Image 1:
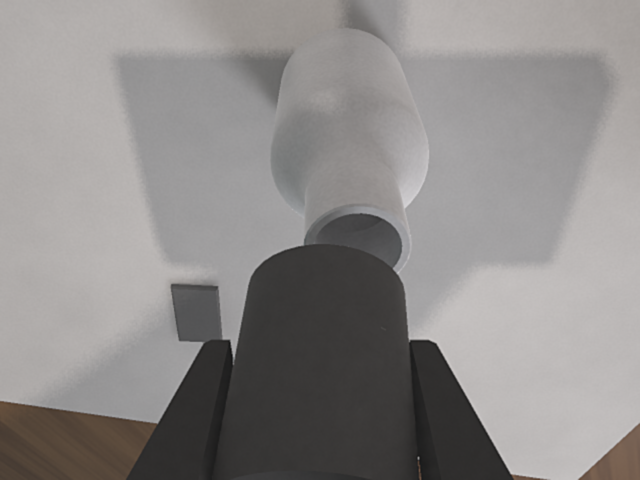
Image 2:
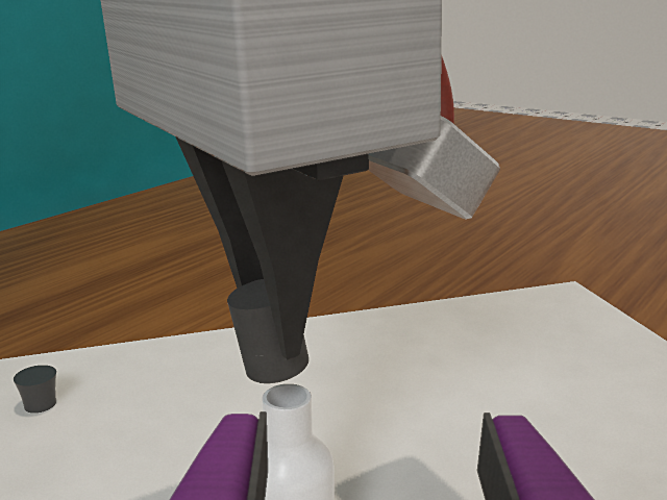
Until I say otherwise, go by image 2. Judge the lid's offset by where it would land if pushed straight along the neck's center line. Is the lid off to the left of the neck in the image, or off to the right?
It's off to the left.
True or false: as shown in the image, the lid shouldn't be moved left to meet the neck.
True
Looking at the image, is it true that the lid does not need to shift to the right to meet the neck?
No
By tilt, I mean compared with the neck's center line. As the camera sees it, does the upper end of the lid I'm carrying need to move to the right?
Yes
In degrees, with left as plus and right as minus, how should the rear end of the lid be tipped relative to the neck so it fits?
-9°
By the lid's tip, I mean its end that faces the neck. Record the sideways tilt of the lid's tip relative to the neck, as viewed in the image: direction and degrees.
Right, 9°
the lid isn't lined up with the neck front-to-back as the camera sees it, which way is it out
back, away from the camera
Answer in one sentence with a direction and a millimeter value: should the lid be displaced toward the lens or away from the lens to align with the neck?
It should be displaced 4.5 mm toward the lens.
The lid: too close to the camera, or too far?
Too far
